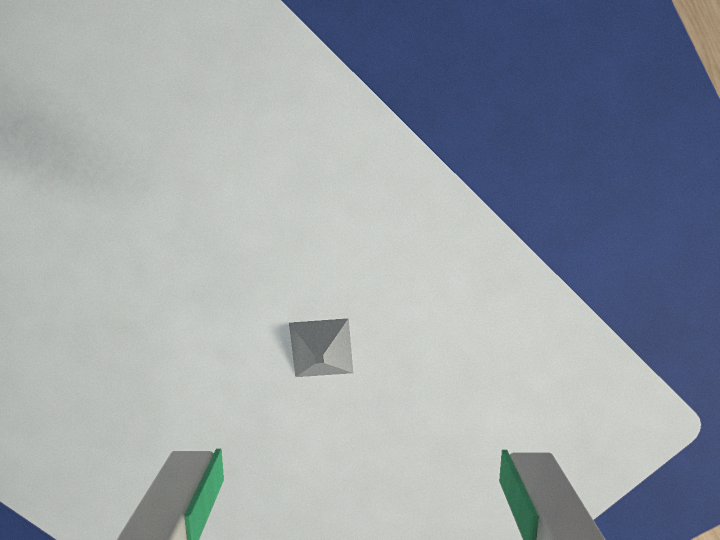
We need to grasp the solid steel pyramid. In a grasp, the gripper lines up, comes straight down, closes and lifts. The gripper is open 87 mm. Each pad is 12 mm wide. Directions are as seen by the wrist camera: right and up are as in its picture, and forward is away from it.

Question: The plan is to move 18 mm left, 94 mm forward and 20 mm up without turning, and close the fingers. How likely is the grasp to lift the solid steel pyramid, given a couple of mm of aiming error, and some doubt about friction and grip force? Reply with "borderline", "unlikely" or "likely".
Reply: unlikely
